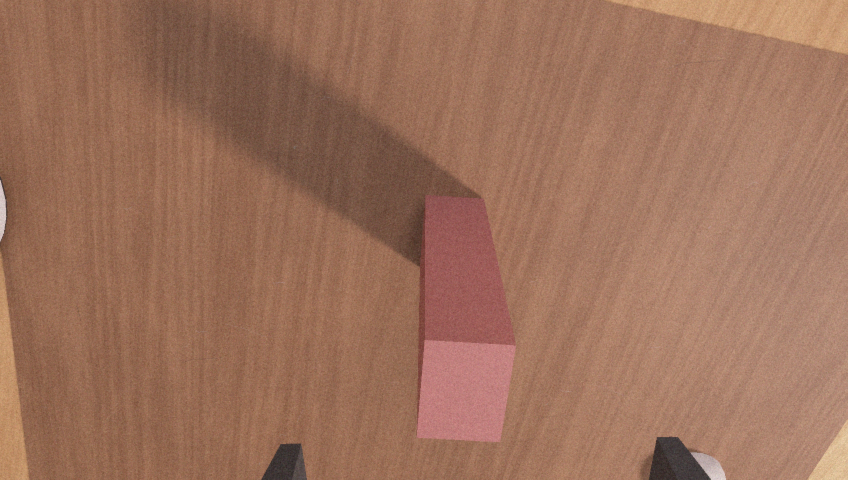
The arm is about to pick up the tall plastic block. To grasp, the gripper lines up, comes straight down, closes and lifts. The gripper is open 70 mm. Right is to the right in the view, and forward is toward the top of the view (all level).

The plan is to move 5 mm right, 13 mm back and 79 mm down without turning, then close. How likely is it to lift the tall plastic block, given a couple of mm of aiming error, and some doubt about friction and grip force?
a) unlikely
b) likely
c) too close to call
b

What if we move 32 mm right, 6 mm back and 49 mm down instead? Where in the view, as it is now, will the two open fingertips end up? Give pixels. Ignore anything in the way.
(452, 348) and (705, 343)

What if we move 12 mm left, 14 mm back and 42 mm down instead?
(292, 388) and (547, 383)

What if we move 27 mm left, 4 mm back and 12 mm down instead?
(196, 438) and (510, 432)
